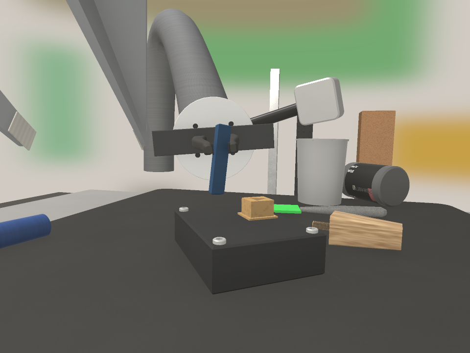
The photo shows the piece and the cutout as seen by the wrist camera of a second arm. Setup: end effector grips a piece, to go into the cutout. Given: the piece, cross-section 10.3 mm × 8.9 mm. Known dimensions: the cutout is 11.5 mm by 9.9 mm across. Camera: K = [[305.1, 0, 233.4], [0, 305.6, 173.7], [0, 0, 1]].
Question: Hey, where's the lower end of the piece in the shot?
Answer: (214, 193)
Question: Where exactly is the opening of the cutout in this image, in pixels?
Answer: (257, 198)
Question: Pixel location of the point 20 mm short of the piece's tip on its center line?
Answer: (218, 161)
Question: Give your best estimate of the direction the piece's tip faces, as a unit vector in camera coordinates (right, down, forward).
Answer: [-0.11, 0.99, 0.07]
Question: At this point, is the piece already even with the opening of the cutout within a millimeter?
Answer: no
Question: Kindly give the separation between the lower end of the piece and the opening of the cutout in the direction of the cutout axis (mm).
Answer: 5.7
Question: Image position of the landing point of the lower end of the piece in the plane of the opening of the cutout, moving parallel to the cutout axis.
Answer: (214, 203)
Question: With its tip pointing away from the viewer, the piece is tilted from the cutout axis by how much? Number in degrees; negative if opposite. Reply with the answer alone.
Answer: -2
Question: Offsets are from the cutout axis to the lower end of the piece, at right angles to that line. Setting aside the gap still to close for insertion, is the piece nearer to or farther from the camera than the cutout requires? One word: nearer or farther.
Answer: nearer
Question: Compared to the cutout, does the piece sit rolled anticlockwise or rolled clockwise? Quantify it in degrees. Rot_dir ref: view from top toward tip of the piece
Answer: Hard to tell from this view: probably between 23 degrees clockwise and 6 degrees anticlockwise. A closer look or another angle would help.
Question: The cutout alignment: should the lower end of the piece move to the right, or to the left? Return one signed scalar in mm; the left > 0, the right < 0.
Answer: -27.5
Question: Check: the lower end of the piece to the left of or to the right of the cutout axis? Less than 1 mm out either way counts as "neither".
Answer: left
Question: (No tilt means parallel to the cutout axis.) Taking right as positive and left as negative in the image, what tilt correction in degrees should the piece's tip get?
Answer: 5°
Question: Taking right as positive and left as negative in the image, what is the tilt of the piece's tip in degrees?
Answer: -5°
